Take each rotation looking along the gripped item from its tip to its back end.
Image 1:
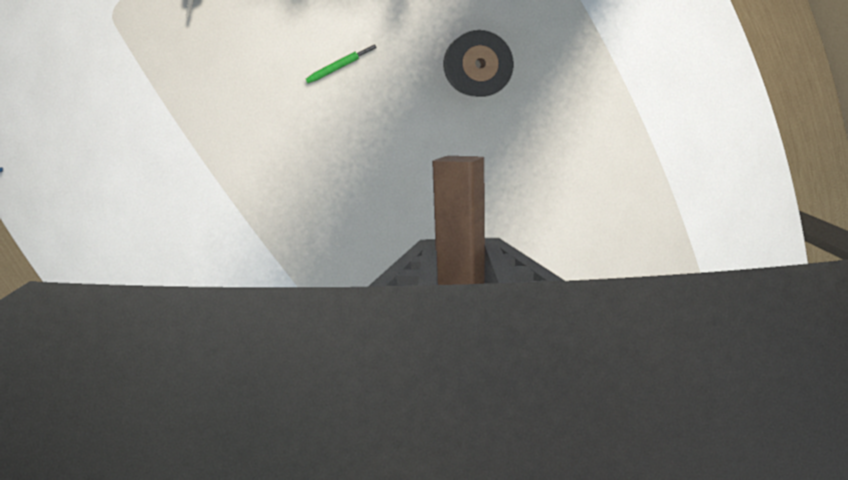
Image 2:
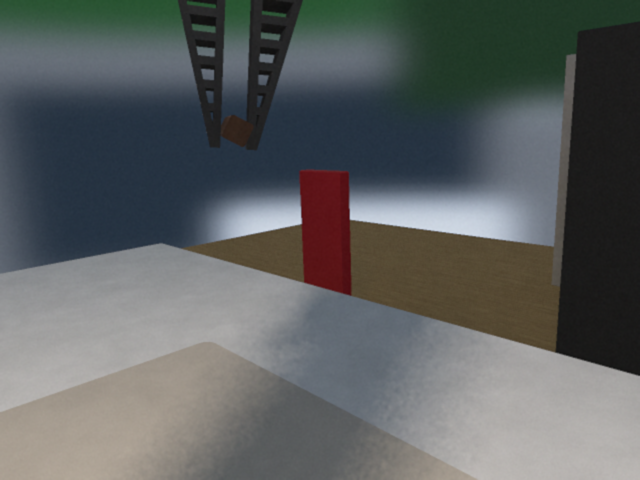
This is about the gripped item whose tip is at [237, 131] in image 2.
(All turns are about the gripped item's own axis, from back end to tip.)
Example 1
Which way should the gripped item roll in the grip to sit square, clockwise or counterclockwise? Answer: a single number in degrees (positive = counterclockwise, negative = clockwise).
23
